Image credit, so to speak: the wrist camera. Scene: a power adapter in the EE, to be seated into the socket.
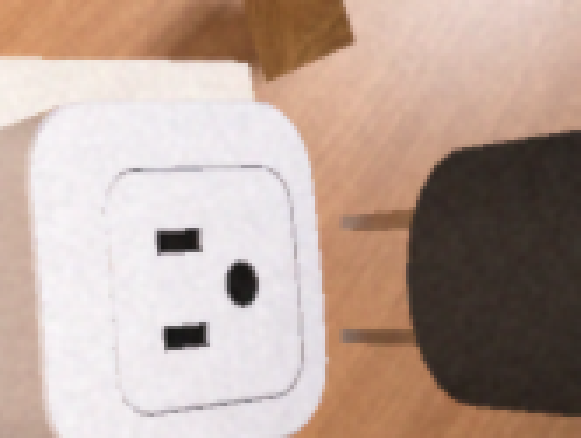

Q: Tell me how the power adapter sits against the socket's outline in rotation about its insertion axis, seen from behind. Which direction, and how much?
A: Clockwise, 4 degrees

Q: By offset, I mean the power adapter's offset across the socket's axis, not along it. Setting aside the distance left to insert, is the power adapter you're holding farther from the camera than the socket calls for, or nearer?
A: Farther

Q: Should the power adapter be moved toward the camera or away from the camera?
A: toward the camera

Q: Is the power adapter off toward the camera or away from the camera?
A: away from the camera

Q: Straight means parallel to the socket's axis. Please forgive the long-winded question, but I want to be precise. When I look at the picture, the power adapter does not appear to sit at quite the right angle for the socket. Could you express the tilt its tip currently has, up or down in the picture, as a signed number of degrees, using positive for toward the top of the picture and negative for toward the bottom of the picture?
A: +2°

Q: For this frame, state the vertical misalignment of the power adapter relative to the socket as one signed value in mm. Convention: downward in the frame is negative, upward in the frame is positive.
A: -1 mm

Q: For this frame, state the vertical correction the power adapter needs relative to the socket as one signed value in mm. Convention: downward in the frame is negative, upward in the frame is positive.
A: +1 mm
